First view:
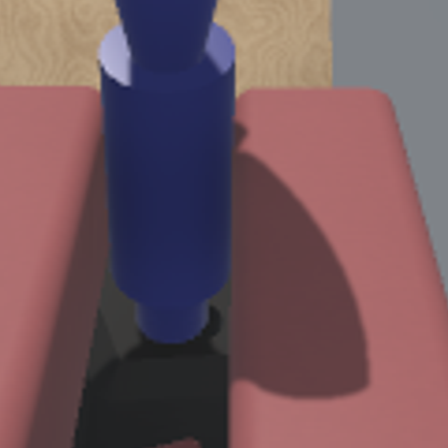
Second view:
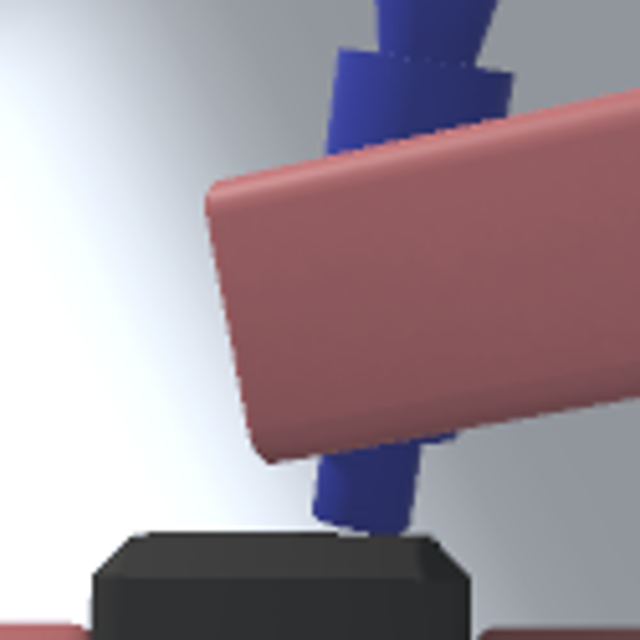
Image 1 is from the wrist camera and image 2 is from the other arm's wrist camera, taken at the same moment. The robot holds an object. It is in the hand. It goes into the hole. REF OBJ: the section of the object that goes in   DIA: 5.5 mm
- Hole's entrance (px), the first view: [185, 317]
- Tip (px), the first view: [171, 318]
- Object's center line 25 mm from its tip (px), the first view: [167, 55]
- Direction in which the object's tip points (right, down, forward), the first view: [0.01, 0.88, 0.47]
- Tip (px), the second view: [360, 522]
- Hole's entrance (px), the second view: [341, 535]
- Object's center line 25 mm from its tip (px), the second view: [425, 68]
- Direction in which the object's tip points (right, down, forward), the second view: [-0.14, 0.99, 0.08]
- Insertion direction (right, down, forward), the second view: [-0.01, 1.00, -0.10]
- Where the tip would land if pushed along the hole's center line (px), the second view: [360, 535]
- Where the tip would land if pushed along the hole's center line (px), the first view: [170, 326]
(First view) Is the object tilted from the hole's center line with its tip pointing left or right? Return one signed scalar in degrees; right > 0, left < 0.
7
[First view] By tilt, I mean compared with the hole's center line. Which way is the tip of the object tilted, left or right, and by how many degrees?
Right, 7 degrees
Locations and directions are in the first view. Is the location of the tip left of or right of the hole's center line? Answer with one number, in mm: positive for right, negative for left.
-1.0
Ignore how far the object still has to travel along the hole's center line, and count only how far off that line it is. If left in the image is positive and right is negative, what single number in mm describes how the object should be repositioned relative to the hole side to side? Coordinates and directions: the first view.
-1.0 mm
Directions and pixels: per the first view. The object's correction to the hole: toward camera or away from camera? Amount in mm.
Away from camera, 1.5 mm.
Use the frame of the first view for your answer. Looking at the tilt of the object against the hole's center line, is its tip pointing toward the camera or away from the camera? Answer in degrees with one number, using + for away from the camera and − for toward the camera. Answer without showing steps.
11
